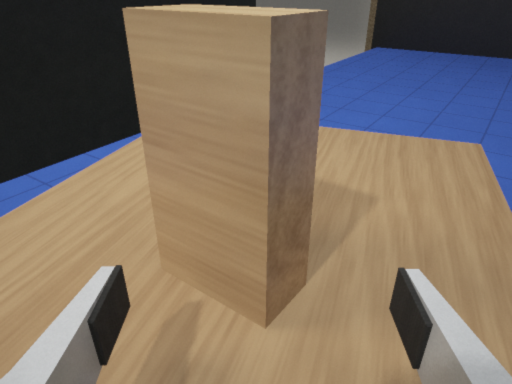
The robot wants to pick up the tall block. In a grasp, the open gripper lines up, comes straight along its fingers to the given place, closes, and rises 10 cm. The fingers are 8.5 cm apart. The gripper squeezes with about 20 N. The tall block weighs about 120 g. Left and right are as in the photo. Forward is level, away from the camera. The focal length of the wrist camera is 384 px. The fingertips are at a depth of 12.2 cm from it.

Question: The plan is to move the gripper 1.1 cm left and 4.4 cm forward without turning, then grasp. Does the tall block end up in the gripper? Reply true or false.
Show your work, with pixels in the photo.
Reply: Open fingertips: [130, 214] and [333, 215]
Their height above the table: 3.3 cm
Way in: clear.
The fingers overlap it by 3.1 cm from their tips.
Width at the pads: 5.9 cm
Once gripped, the pads press on it about 10° from head-on.
Weight: about 120 g
Center of mass: [227, 166]
The pads can hold that.
Answer: true

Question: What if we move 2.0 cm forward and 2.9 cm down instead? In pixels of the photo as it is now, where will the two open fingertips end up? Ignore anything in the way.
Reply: [153, 306] and [365, 308]
